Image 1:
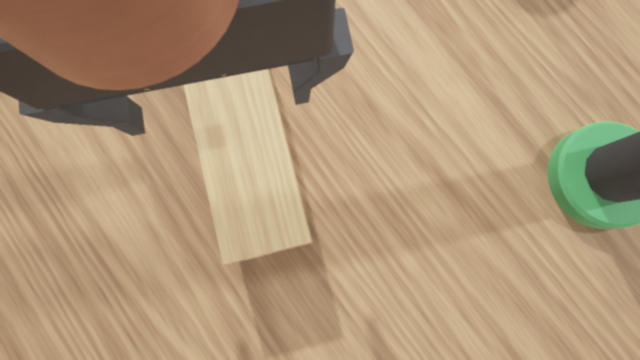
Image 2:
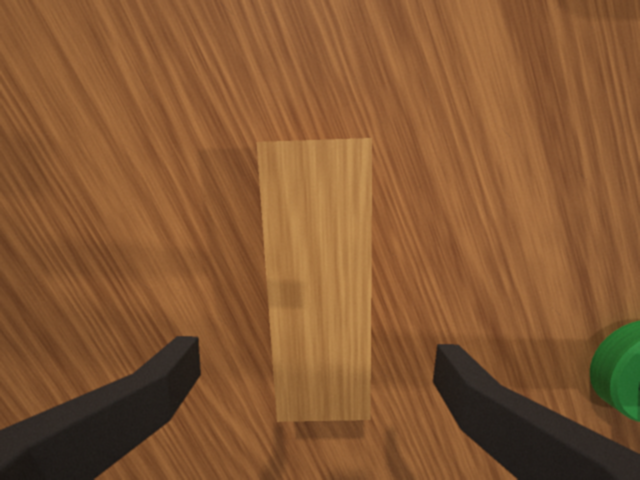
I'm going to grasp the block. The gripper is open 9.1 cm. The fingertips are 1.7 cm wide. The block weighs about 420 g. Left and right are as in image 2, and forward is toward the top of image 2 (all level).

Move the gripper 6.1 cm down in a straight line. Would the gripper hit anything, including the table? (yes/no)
no
